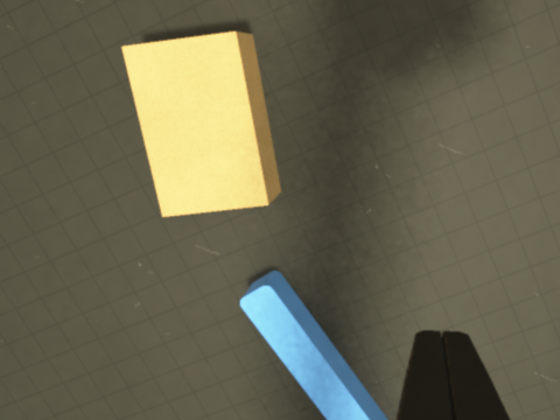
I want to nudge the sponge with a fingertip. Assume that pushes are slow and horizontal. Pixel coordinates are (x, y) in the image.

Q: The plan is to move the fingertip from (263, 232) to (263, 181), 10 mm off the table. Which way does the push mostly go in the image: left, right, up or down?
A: up

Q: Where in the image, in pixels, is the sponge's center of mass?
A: (207, 124)

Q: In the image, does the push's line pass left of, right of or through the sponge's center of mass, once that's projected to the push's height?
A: Right of it

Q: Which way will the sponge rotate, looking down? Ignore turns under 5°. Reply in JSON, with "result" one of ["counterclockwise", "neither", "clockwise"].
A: {"result": "counterclockwise"}
